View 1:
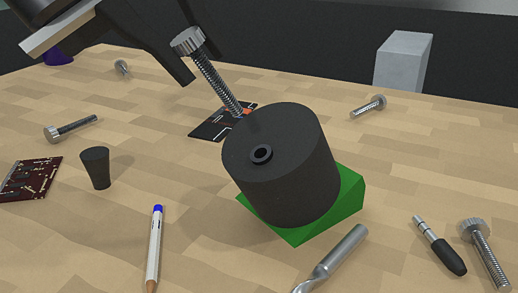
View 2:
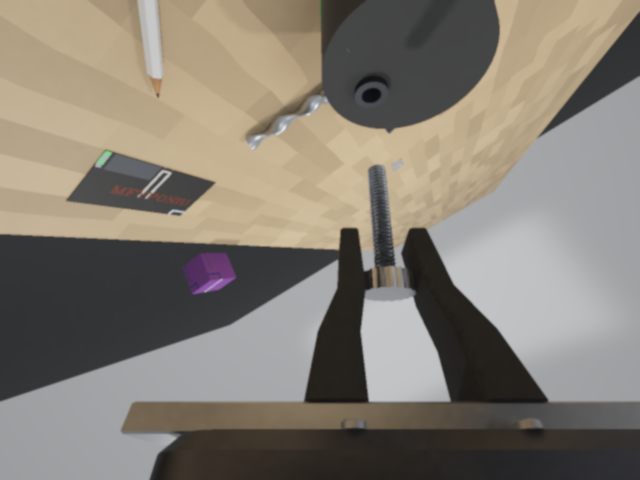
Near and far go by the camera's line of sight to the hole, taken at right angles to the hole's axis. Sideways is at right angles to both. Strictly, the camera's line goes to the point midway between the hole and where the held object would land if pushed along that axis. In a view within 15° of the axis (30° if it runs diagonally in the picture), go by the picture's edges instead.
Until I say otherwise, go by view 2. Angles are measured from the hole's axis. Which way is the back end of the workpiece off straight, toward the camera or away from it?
Toward the camera, by 11°.
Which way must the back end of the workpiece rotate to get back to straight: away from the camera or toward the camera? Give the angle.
Away from the camera, 11°
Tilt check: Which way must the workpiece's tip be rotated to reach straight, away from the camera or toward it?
The tip must be rotated 11° toward the camera.
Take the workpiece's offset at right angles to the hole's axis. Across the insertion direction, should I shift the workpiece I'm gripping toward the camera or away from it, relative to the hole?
I should shift it toward the camera.
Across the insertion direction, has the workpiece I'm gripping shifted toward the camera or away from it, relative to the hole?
It has shifted away from the camera.
